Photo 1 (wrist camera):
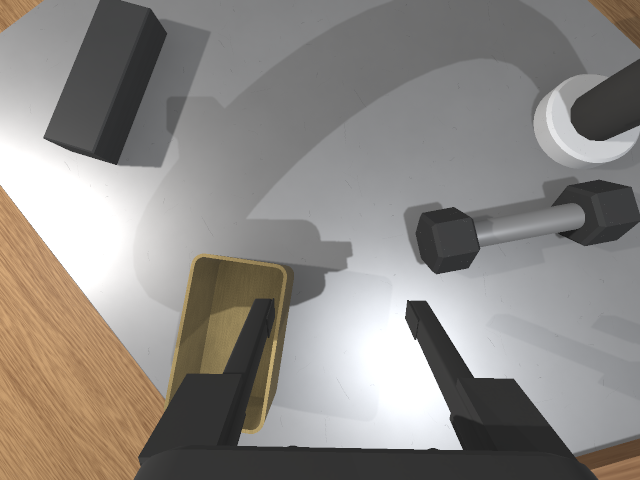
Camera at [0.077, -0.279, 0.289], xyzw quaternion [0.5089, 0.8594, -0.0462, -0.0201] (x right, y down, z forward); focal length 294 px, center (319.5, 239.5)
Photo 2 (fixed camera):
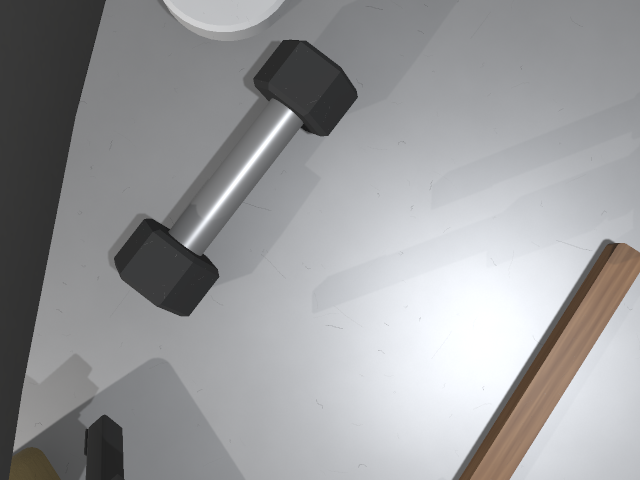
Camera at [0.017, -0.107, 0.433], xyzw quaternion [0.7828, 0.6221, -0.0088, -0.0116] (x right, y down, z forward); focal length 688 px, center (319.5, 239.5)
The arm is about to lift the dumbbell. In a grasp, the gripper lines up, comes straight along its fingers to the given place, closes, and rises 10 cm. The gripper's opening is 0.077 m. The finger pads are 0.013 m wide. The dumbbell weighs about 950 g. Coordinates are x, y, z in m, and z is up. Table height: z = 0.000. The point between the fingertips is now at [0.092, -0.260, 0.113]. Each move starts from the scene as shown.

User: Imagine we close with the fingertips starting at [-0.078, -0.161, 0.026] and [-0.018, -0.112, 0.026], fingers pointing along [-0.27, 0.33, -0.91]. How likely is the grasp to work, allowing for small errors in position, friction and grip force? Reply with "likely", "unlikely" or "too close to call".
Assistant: likely

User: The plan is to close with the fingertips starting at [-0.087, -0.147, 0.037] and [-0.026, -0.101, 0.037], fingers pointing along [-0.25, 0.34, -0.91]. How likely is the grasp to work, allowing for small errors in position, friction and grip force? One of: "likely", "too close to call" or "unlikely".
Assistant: unlikely
